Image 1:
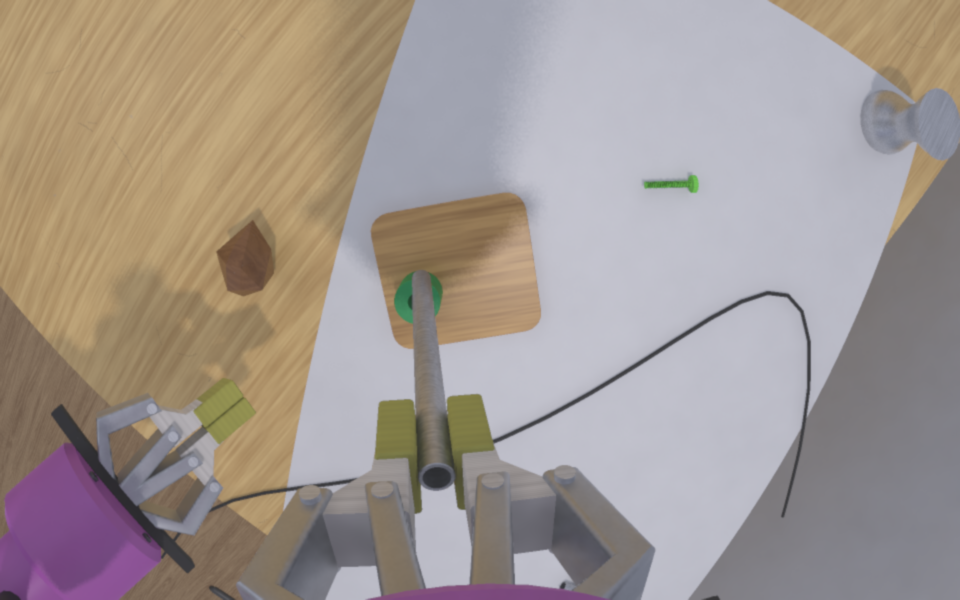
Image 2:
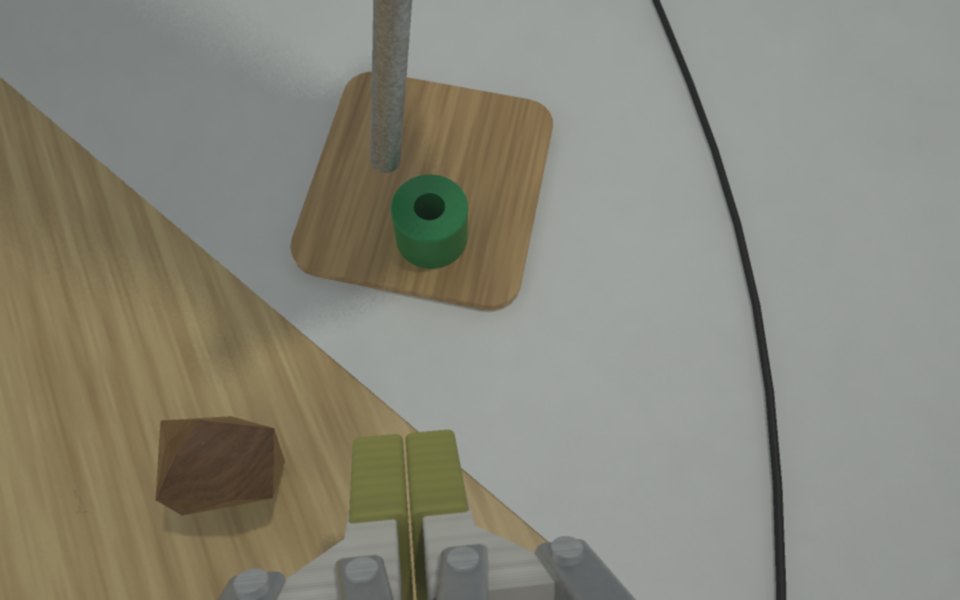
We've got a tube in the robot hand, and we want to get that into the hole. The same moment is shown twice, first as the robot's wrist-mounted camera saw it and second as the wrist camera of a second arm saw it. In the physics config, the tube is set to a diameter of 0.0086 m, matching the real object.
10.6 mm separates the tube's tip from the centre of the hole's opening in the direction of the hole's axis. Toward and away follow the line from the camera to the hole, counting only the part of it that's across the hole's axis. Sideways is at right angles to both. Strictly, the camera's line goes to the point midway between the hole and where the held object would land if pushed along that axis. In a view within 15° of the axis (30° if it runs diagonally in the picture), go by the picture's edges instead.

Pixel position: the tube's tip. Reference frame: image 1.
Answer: [421, 278]

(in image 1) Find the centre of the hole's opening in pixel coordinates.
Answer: [417, 302]

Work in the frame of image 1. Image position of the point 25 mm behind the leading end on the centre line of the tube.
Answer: [422, 297]

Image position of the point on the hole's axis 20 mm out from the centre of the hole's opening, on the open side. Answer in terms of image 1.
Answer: [412, 315]

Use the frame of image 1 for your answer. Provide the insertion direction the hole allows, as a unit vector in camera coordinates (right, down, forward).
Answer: [-0.01, -0.29, 0.96]

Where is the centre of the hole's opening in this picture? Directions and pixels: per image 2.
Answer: [429, 206]

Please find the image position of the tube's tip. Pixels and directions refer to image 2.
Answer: [385, 160]

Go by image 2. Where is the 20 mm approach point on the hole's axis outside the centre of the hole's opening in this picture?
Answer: [426, 169]

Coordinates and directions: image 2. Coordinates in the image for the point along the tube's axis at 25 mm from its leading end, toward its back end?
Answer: [388, 99]

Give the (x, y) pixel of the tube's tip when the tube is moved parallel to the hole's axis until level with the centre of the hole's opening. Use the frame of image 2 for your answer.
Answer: [388, 180]

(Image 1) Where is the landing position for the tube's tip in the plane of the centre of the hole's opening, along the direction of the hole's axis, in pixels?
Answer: [423, 273]

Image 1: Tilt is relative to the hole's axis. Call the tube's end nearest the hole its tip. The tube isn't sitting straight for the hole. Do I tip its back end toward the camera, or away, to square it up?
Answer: Toward

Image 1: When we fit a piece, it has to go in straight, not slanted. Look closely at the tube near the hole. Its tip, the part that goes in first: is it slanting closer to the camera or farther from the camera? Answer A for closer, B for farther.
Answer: A

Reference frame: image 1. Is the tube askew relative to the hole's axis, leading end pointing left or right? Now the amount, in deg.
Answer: Left, 8°

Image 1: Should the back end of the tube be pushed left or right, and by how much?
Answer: Left, 8°

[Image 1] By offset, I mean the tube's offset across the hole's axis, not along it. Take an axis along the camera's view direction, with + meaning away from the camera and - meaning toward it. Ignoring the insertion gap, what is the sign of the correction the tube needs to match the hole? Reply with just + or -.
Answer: +

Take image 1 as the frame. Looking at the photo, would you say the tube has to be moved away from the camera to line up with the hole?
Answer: Yes
